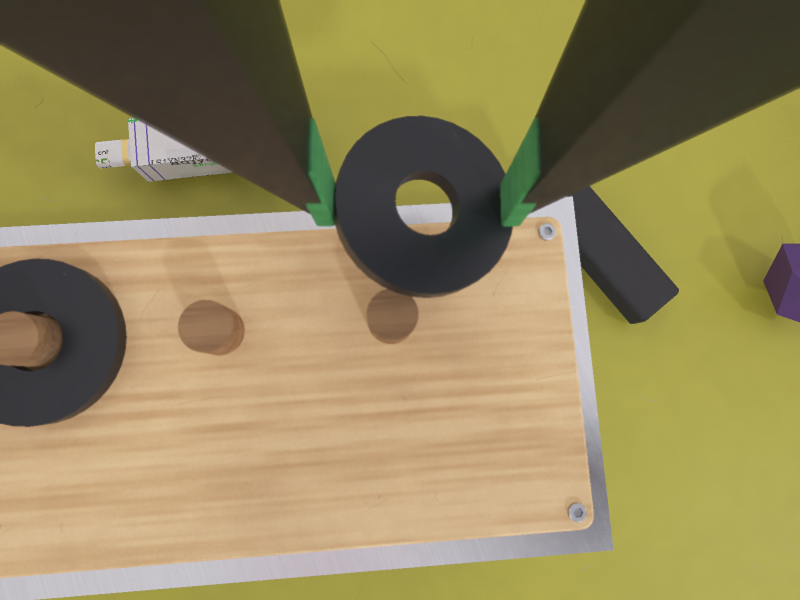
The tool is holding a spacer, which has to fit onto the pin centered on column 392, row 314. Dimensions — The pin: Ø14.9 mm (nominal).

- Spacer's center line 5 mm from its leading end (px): [426, 204]
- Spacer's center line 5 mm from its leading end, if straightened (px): [423, 204]

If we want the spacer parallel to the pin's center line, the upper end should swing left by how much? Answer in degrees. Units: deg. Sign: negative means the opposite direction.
11
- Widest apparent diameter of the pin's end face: 52 px
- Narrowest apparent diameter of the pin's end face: 51 px
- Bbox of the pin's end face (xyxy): [366, 288, 418, 340]
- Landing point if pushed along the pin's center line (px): [419, 220]
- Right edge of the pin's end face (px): [418, 314]
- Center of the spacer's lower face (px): [421, 210]
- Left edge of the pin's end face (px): [366, 313]

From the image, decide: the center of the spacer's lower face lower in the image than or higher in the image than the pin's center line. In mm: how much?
27.7 mm higher

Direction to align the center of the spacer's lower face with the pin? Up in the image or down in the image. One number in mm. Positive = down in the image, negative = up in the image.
27.7
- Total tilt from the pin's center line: 11°
